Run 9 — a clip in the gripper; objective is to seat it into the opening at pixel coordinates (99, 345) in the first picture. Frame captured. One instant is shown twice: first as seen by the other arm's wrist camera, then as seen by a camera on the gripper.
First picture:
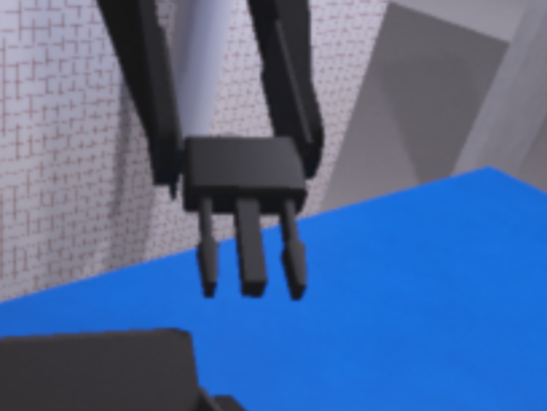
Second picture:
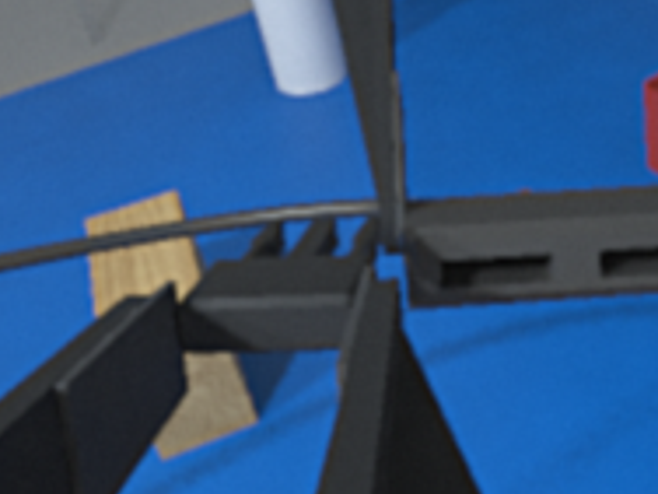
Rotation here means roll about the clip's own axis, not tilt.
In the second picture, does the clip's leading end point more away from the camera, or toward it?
away
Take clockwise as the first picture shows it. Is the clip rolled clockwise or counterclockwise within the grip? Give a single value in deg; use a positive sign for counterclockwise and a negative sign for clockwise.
0
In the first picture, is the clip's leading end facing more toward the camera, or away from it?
toward
